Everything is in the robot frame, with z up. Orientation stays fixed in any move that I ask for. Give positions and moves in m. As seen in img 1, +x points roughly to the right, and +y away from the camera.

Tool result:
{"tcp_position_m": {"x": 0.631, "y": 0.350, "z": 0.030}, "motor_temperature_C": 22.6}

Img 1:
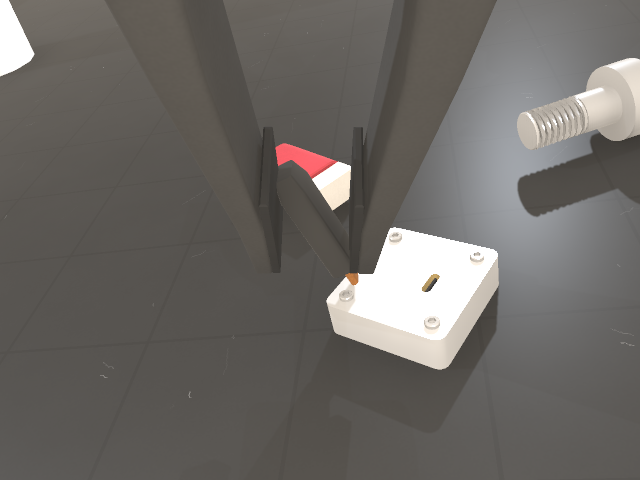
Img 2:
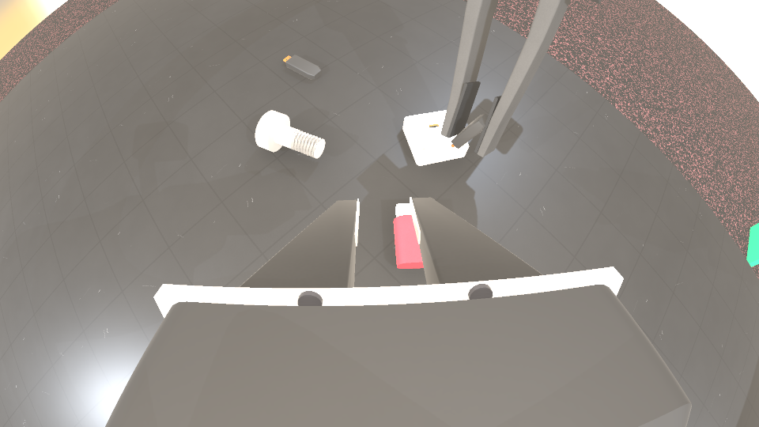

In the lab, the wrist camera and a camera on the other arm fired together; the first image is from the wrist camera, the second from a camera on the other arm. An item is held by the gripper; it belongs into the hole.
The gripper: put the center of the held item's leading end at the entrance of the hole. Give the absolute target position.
{"x": 0.653, "y": 0.342, "z": 0.027}
